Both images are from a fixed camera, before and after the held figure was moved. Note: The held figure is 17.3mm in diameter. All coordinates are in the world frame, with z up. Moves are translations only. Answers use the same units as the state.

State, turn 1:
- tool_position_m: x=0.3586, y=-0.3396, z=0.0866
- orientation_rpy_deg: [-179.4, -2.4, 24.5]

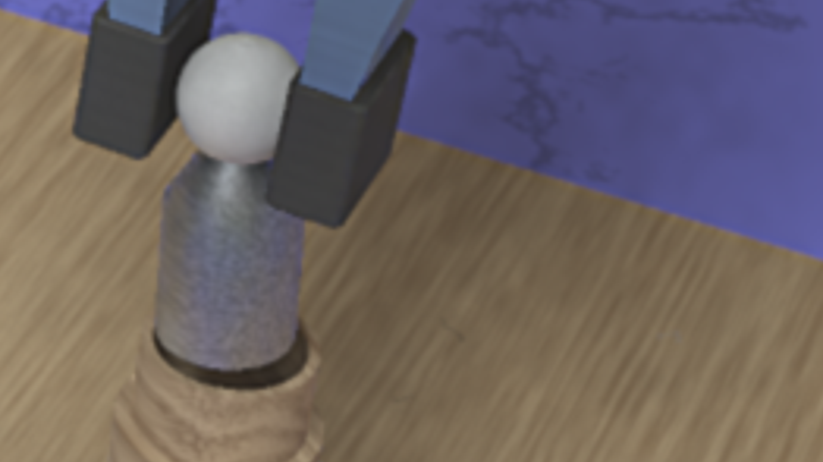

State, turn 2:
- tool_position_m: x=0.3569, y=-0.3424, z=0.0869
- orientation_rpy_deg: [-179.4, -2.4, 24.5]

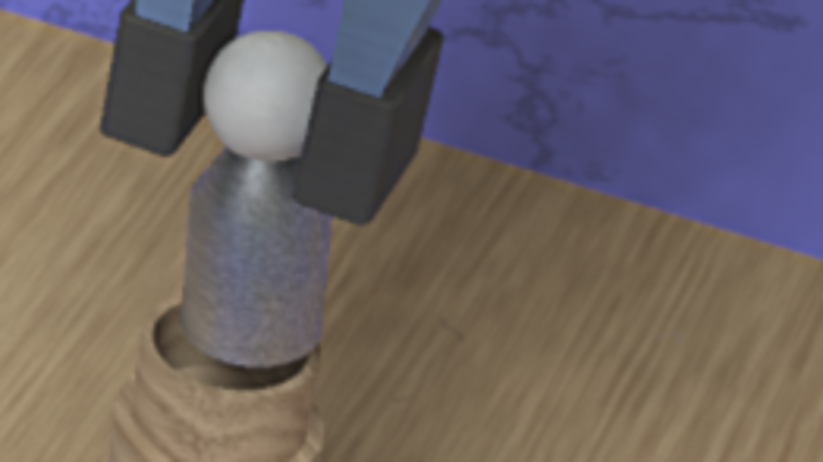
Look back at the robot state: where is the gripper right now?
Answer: x=0.3569, y=-0.3424, z=0.0869
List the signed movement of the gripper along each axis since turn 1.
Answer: x=-0.0017, y=-0.0028, z=0.0003
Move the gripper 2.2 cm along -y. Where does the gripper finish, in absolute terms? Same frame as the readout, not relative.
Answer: x=0.3569, y=-0.3644, z=0.0869
